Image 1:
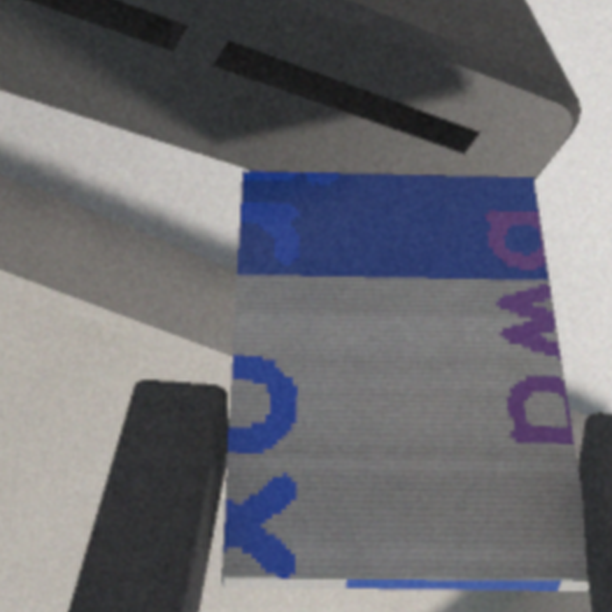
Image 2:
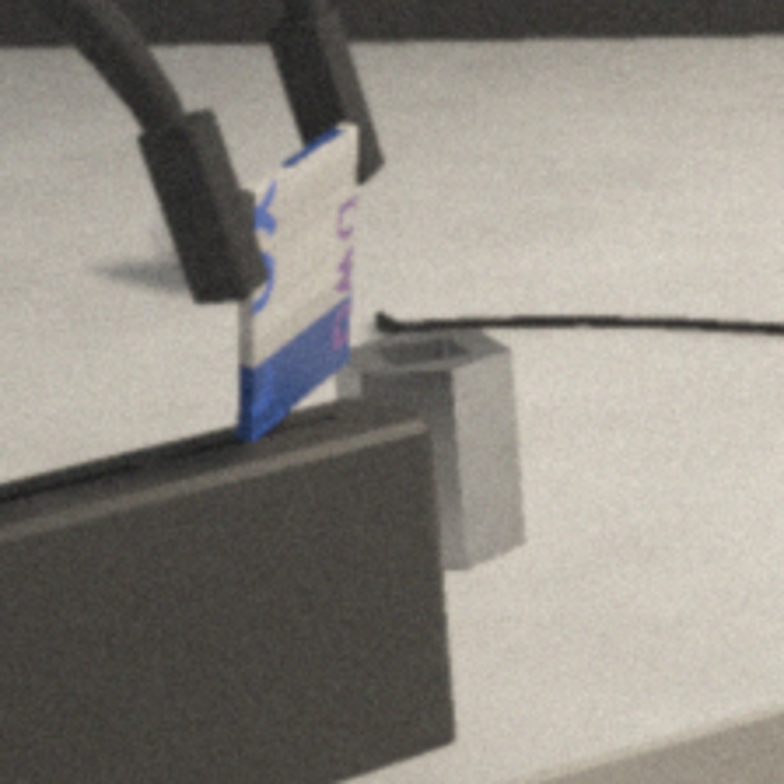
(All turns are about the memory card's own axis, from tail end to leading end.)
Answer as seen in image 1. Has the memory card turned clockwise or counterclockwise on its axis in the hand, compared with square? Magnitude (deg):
3 degrees clockwise
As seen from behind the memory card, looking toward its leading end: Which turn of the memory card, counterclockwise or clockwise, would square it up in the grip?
Counterclockwise
